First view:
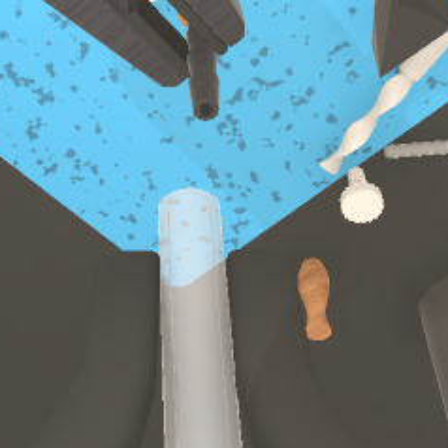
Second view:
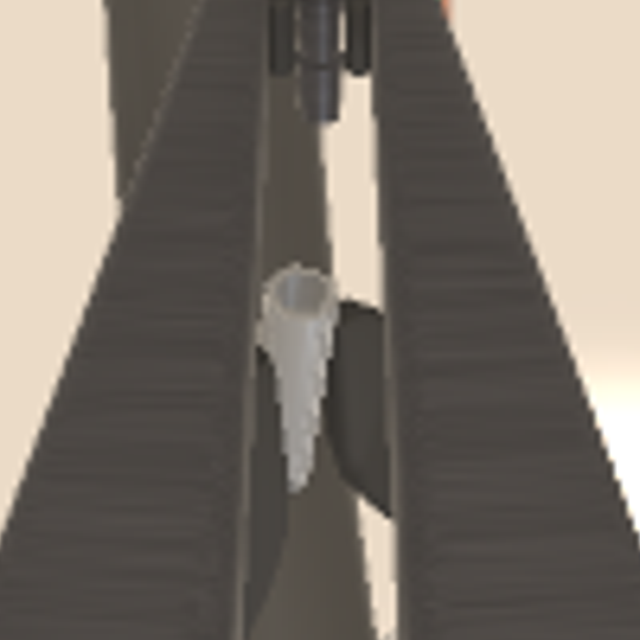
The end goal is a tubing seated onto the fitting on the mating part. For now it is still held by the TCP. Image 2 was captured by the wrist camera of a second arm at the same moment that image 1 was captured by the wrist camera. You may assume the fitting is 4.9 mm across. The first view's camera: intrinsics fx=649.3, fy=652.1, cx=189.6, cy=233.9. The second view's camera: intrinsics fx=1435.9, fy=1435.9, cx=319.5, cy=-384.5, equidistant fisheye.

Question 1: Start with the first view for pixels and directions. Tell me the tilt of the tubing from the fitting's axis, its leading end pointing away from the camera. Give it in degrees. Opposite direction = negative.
-10.5
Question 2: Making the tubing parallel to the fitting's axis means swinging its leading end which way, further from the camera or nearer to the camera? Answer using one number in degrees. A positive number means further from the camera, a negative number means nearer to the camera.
+10.5
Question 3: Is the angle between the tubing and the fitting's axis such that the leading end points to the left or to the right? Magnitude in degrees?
Left, 0.9°
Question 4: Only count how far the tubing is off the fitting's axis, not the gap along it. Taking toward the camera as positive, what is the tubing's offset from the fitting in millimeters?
1 mm
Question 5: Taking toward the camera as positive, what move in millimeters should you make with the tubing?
-1 mm
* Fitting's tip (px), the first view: (205, 110)
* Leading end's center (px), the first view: (188, 205)
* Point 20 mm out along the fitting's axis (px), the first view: (212, 204)
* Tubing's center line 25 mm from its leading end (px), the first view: (200, 404)
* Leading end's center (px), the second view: (301, 292)
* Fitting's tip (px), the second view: (319, 115)
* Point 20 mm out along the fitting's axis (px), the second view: (319, 269)
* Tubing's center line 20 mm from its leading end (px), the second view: (286, 400)
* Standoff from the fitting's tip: 21 mm
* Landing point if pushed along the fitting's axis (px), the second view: (300, 130)
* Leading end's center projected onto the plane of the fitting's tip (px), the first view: (185, 105)
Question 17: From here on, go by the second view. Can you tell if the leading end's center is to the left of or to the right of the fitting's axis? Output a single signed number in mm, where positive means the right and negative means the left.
-2
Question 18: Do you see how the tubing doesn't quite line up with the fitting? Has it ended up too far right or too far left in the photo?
It's ended up too far left.
